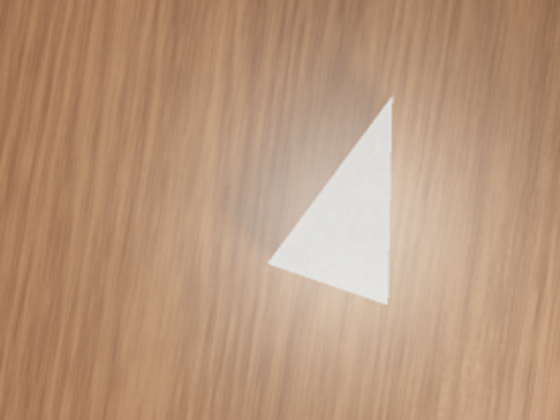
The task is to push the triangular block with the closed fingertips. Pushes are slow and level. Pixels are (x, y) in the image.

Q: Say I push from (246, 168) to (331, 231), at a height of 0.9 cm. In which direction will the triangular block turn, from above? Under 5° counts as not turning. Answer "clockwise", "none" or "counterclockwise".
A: counterclockwise
